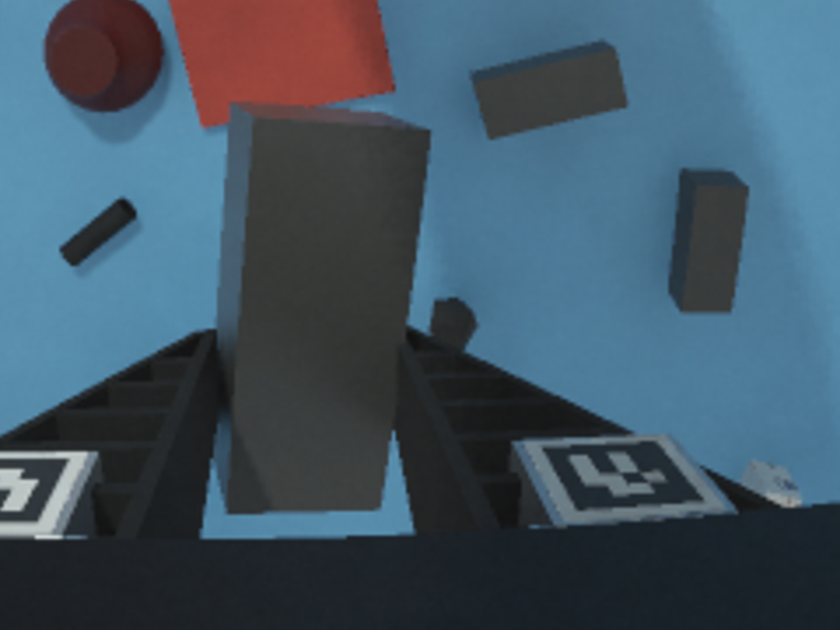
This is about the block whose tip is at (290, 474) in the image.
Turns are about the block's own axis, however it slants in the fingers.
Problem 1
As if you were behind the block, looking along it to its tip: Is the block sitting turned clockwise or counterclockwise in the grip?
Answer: Counterclockwise
